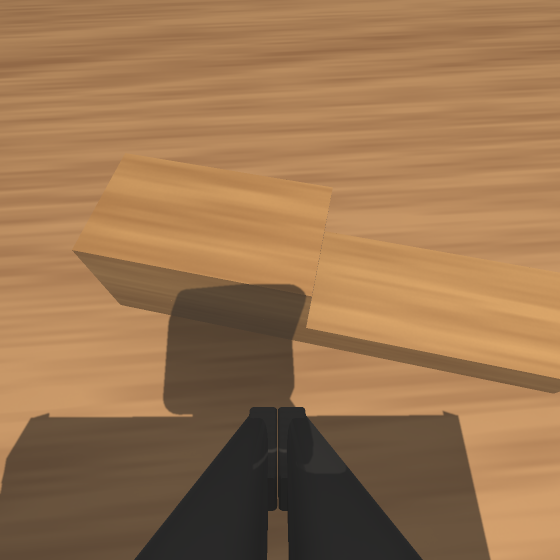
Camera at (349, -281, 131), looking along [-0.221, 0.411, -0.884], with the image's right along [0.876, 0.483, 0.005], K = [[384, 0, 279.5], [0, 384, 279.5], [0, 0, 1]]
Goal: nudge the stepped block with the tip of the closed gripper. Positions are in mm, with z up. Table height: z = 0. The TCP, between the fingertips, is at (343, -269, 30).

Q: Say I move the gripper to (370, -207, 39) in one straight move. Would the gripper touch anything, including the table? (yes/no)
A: no

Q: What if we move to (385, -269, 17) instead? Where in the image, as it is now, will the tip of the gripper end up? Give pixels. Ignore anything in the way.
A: (423, 513)

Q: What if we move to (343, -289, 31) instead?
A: (235, 499)

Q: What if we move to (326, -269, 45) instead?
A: (212, 373)
